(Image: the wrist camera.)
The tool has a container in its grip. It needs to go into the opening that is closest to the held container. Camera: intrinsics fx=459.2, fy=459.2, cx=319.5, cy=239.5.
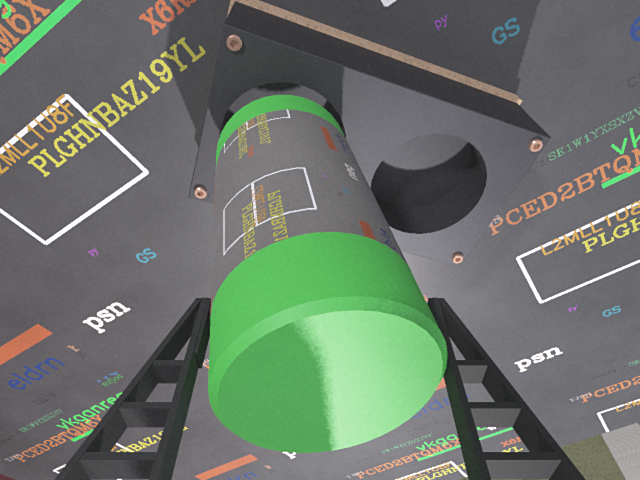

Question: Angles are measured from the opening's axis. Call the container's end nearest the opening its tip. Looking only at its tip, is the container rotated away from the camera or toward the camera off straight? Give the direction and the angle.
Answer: Away from the camera, 2°
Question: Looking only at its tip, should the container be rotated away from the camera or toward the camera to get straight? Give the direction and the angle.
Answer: Toward the camera, 2°
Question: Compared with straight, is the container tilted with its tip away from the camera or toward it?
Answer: It's tilted with its tip away from the camera.
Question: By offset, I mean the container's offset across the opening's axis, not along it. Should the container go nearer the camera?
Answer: No
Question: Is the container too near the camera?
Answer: Yes
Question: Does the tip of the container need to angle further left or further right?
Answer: Further right
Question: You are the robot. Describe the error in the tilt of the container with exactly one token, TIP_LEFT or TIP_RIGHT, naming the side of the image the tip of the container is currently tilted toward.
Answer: TIP_LEFT
